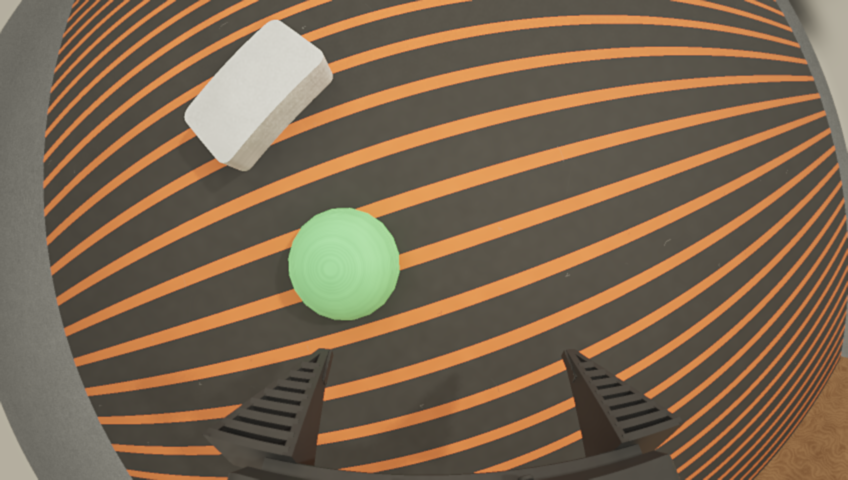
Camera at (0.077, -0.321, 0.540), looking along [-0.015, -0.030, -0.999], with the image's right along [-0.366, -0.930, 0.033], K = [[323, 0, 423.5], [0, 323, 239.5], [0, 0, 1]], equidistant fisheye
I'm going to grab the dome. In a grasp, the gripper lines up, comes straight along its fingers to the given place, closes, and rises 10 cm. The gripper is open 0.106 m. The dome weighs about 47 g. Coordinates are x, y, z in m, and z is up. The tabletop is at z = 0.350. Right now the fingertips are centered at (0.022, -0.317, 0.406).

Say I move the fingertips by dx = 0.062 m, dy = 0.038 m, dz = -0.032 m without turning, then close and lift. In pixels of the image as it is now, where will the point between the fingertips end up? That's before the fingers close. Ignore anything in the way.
(336, 255)

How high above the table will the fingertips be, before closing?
0.024 m

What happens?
It slips out of the fingers as they lift.
